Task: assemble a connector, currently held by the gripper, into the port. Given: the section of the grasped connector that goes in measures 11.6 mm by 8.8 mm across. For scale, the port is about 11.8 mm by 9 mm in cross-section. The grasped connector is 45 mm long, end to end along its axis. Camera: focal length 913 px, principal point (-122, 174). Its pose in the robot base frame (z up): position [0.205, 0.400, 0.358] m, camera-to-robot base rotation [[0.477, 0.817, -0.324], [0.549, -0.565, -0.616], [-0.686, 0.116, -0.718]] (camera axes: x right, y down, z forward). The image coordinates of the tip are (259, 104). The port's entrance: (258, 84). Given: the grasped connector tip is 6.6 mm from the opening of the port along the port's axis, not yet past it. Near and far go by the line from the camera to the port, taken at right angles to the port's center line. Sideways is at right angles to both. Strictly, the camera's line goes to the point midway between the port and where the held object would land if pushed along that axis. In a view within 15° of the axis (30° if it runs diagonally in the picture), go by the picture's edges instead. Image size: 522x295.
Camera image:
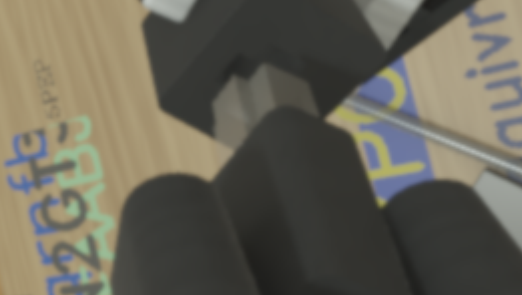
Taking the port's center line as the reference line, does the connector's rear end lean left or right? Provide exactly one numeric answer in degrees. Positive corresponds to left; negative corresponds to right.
+4
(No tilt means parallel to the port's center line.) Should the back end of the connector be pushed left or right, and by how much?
Right, 4°
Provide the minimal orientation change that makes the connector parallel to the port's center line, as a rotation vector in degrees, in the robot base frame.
[-3, 3, 2]
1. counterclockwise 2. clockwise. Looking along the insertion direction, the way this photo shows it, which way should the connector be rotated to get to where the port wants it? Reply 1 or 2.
2
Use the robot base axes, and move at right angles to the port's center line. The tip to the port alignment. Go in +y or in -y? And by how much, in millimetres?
0 mm
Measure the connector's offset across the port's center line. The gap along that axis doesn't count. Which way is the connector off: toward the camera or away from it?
Toward the camera, 1 mm.
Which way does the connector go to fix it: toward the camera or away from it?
Away from the camera, 1 mm.
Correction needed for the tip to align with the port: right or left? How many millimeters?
1 mm right
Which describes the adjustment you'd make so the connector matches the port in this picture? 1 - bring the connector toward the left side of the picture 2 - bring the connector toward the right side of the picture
2
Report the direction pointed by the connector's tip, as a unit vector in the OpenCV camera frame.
[0.20, -0.59, 0.78]
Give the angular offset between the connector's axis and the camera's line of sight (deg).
33
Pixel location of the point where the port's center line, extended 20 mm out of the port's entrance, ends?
(291, 165)
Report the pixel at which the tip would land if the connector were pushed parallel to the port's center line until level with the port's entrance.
(249, 80)
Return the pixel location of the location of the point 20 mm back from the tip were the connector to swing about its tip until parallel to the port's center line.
(293, 192)
